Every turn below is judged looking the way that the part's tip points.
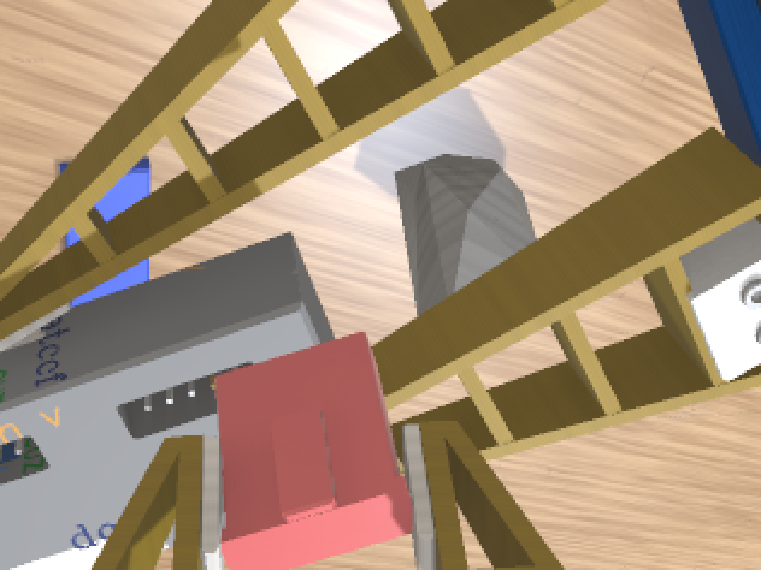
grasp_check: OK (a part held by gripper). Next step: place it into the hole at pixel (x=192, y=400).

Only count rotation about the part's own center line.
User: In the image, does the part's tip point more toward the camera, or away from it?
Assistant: Away
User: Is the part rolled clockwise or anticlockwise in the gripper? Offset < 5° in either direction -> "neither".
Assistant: Anticlockwise
